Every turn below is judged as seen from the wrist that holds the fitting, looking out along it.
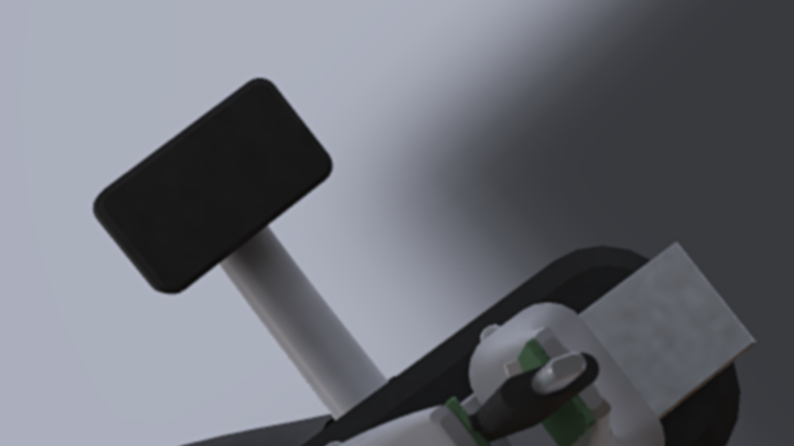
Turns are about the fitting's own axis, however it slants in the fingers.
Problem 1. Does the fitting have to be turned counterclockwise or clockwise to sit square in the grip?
Clockwise
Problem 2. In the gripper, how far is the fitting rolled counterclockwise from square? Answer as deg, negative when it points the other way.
17
